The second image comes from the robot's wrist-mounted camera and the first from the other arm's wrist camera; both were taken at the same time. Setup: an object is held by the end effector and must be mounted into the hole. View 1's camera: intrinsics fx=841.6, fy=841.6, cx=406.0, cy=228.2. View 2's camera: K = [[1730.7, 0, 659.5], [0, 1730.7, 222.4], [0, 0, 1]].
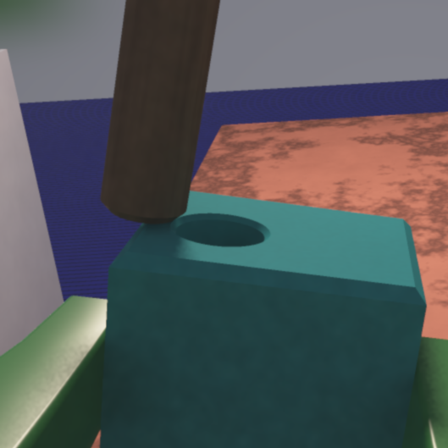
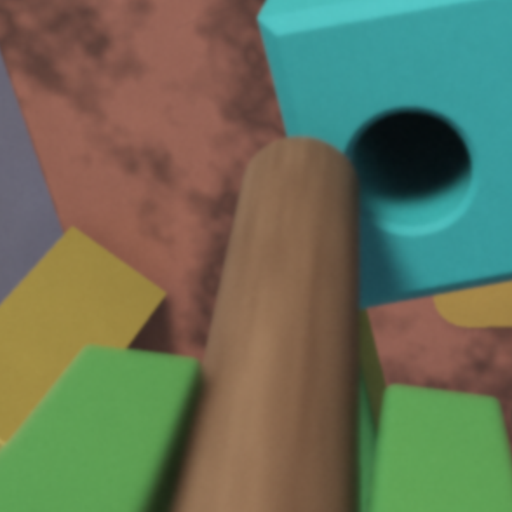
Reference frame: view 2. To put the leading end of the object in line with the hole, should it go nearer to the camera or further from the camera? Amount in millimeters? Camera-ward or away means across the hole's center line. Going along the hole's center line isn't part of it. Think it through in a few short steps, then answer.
View 2: leading end at (301, 188), hole at (410, 171)
View 1: leading end at (142, 212), hole at (221, 229)
Let g be the gap along the axis, d the offset away from view 2's camera, and s the offset to the right in view 2
s ≈ -8.2 mm
In view 2 it looks 2.4 mm out along the axis: 0.32 g + 0.94 d + 0.09 s = 2.4
In view 1 it looks 1.1 mm out along the axis: 0.94 g - 0.29 d - 0.17 s = 1.1
Solving: g = 0.6 mm, d = 3.1 mm
Final answer: nearer, 3.1 mm
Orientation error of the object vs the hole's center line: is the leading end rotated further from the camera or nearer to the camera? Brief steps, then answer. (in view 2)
If it were straight, the object would be seen about 20° from end-on
It's seen about 18° from end-on
Its back end leans 20 - 18 = 2° nearer to the camera, so its leading end points further from the camera
Final answer: further
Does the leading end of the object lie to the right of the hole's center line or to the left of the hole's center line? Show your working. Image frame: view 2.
Leading end at (301, 188), hole at (410, 171)
Gap along the axis ≈ 0.6 mm
Pushed straight in, it lands at (301, 185)
Its miss has a component of 103.7 px to the left
Scale that way ≈ 12.64 px/mm
Offset = 103.7 / 12.64 = 8.2 mm
Final answer: left
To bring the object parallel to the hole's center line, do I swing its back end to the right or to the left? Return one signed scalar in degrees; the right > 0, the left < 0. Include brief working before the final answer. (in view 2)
Leading end at (301, 188)
50 mm back along its center line: (271, 472)
If it were straight, that would be at (207, 499)
The difference has a component of 56.9 px to the right
At about 19.29 px/mm, that's 56.9 / 19.29 = 2.9 mm
Its back end leans asin(2.9 / 50) = 3° that way, so its leading end points to the left
Final answer: -3
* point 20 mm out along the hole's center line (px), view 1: (237, 50)
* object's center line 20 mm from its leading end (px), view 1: (168, 33)
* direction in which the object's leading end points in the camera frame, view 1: [-0.22, 0.93, 0.28]
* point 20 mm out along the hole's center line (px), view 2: (399, 263)
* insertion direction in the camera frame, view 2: [-0.09, -0.35, 0.93]
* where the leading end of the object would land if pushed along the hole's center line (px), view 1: (142, 217)
